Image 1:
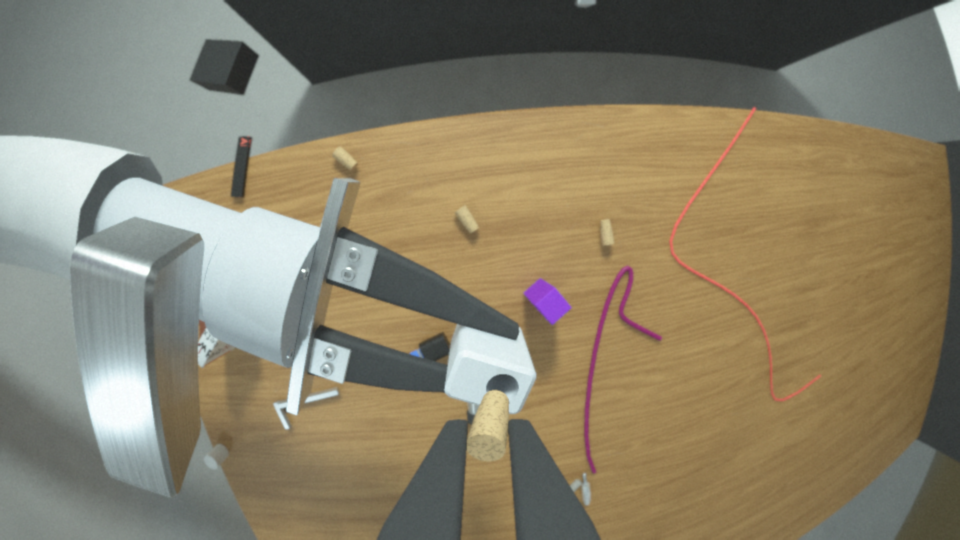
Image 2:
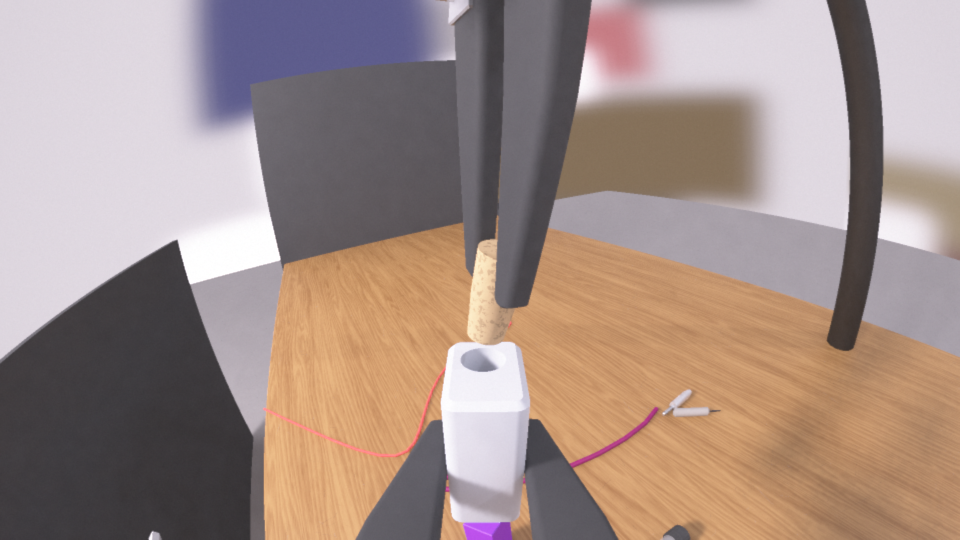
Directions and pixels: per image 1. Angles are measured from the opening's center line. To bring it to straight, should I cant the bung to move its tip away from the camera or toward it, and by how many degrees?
Tip away from the camera, 7°

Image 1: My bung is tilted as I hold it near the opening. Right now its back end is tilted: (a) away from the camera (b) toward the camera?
a

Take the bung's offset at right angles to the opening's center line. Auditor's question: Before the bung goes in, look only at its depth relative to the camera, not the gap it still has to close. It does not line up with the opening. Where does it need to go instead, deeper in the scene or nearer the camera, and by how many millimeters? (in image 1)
Deeper in the scene, 0.6 mm

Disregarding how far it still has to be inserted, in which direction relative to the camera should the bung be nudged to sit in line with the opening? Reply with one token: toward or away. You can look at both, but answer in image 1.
away

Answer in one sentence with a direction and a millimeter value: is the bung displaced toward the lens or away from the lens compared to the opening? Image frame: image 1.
It is displaced 0.6 mm toward the lens.

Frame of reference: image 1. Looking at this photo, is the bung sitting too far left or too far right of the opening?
It's sitting too far left.

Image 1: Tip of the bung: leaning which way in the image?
Right

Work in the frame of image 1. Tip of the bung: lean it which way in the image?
Left
